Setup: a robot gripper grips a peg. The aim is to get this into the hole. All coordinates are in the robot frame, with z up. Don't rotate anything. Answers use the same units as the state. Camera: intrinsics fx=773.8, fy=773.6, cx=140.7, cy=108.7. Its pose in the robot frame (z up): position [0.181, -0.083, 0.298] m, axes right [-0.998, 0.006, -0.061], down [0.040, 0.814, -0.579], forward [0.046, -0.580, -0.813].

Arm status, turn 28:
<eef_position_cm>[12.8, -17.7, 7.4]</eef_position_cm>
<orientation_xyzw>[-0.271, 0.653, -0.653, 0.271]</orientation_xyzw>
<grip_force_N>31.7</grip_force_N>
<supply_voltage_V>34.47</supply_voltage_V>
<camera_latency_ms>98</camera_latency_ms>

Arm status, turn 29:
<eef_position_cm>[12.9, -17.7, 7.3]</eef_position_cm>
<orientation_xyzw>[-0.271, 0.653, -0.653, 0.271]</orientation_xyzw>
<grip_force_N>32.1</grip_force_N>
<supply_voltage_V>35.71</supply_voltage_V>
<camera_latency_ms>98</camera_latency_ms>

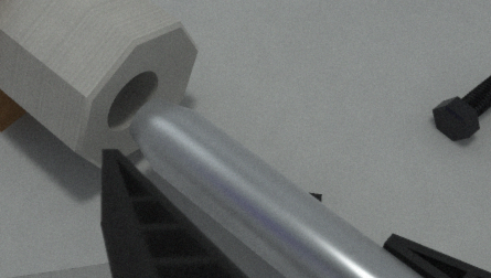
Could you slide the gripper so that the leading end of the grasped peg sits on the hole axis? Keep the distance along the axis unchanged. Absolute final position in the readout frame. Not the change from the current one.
[12.8, -17.8, 7.3]

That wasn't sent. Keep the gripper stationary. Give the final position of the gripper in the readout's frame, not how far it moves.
[12.9, -17.7, 7.3]

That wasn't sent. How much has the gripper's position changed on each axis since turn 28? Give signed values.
[0.1, 0.0, -0.1]
